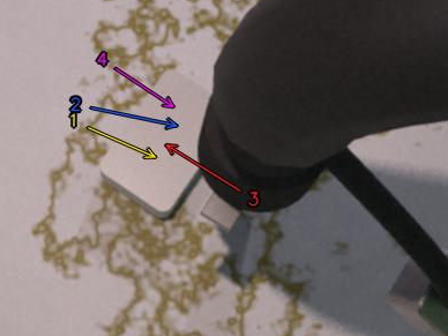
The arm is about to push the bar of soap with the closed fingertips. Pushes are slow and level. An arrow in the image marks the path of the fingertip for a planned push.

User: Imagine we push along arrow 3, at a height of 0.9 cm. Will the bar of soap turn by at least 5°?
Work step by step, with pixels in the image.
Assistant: The push goes from (240, 190) to (166, 145).
In the image, it goes mostly left.
The center of mass is at (166, 143).
The push's line passes through the center of mass.
Pushing left, through the center of mass, slides it with almost no turn.
Answer: No.
